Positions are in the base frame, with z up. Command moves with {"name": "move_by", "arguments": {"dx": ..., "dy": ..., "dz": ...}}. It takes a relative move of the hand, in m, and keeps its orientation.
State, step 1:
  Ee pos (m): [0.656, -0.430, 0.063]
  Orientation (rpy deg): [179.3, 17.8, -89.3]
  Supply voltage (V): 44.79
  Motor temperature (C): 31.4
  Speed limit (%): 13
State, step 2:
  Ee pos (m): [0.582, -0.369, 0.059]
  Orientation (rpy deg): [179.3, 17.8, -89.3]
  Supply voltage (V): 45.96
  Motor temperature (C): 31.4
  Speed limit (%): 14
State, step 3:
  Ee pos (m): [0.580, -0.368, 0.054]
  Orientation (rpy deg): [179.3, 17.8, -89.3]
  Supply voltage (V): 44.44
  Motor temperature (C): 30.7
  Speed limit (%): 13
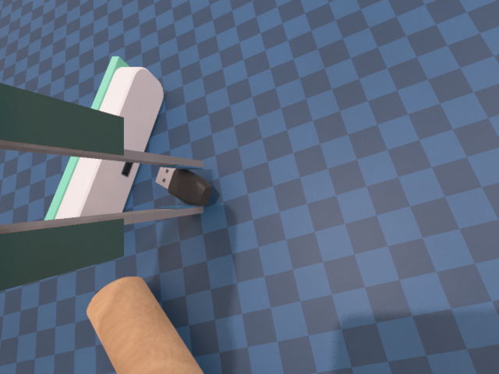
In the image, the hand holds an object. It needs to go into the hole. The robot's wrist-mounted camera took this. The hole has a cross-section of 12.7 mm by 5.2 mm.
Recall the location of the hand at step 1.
[0.656, -0.430, 0.063]
